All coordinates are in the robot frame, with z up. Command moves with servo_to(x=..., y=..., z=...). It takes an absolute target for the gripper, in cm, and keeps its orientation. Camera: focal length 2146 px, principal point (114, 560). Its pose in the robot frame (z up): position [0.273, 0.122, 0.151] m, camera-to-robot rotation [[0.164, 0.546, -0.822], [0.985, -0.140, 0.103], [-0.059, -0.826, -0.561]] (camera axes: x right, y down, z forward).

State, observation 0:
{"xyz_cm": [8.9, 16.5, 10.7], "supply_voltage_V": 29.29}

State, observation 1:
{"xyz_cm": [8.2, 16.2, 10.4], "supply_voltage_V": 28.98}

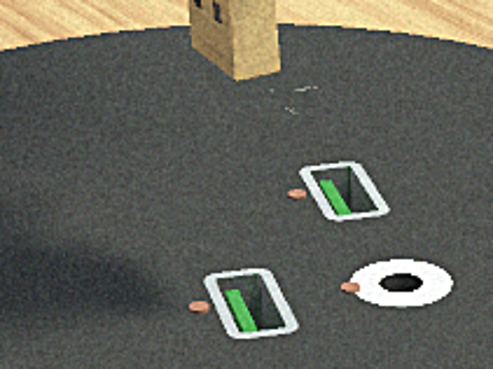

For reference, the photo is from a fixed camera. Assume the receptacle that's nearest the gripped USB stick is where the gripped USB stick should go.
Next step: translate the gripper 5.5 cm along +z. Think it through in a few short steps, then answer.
Now at [8.2, 16.2, 10.4]
Move by [0.0, 0.0, 5.5]
x: 8.2 + 0.0 = 8.2
y: 16.2 + 0.0 = 16.2
z: 10.4 + 5.5 = 15.9
=> servo_to(x=8.2, y=16.2, z=15.9)
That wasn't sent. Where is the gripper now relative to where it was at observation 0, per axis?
[-0.7, -0.3, -0.3]
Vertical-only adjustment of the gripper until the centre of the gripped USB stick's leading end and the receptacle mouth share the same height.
servo_to(x=8.2, y=16.2, z=7.9)
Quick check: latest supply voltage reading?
28.98 V
